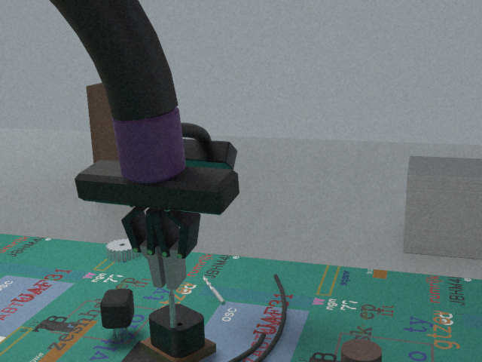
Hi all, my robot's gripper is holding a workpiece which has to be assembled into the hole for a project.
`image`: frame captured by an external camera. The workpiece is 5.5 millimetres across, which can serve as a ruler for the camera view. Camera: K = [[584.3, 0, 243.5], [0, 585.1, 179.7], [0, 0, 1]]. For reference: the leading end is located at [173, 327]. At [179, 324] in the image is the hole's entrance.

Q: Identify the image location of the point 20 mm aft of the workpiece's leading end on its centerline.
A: [172, 307]
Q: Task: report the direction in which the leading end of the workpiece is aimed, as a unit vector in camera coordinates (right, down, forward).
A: [0.03, 0.98, 0.22]
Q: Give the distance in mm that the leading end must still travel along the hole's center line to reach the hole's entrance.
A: 0.3 mm
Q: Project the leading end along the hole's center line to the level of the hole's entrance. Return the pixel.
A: [173, 327]
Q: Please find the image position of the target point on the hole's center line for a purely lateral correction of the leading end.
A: [179, 323]
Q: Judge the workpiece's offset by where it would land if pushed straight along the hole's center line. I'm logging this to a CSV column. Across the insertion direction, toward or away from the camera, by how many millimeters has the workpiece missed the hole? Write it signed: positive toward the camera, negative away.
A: 5.2
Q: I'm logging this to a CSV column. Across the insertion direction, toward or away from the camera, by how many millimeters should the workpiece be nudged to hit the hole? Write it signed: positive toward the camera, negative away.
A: -5.2
